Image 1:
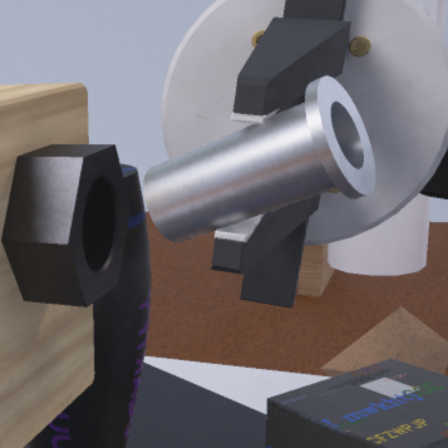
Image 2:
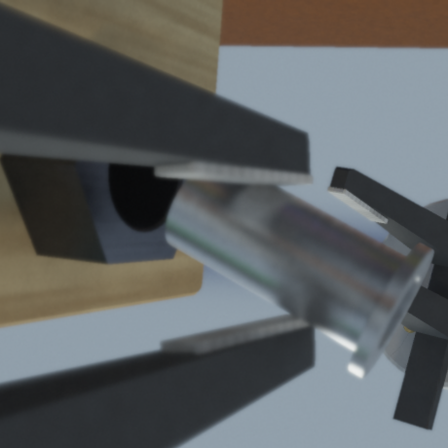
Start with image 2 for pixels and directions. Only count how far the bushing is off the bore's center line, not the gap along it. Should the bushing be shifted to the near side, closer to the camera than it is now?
No
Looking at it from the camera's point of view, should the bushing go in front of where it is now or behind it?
behind
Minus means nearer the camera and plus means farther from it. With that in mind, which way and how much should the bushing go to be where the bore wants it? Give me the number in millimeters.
+3.4 mm
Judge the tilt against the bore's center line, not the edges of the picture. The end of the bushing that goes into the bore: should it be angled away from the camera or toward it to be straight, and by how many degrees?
Away from the camera, 8°
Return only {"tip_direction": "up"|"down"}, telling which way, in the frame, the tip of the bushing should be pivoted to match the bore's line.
{"tip_direction": "down"}
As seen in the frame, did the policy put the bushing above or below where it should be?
Below
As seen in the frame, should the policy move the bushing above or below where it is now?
Above
